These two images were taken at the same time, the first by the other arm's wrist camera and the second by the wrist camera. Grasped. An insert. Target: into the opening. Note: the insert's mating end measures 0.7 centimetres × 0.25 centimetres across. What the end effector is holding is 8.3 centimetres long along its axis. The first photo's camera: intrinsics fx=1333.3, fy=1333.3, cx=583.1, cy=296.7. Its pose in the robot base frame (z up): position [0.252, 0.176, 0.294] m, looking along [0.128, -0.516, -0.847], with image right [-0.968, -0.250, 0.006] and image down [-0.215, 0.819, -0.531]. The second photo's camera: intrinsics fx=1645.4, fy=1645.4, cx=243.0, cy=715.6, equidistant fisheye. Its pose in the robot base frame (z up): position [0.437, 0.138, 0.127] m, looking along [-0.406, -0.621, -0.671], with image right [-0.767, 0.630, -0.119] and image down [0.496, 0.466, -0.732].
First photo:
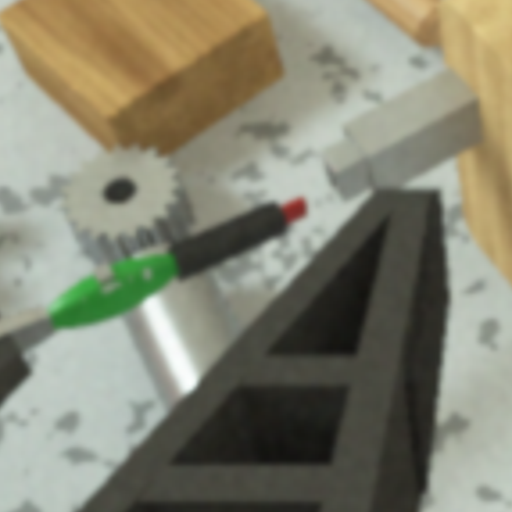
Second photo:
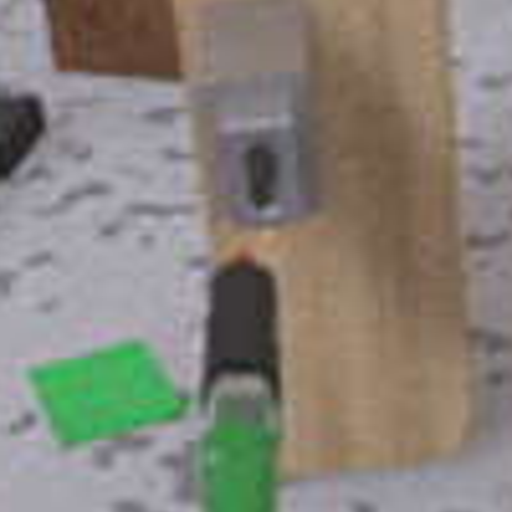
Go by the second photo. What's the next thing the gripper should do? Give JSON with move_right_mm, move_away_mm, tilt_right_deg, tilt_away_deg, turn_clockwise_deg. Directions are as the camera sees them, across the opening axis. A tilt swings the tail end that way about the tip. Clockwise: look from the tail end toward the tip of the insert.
{"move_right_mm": 2.1, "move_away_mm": -8.3, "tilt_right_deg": 0, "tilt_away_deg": 8, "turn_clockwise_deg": -7}
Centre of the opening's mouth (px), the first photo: (332, 178)
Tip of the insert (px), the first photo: (304, 206)
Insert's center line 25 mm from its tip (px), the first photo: (201, 252)
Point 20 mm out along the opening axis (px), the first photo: (250, 222)
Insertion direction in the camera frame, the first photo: [0.80, -0.50, 0.32]
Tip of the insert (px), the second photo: (243, 284)
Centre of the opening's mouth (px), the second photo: (262, 177)
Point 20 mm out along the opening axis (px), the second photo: (265, 269)
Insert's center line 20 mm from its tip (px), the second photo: (242, 362)
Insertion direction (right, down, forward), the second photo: [-0.01, -0.68, 0.74]
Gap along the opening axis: 6.8 mm
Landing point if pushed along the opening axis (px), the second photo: (242, 253)
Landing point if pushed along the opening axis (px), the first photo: (331, 191)
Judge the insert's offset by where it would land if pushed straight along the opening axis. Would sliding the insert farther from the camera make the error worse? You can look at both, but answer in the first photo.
Yes
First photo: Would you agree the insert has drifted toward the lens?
No
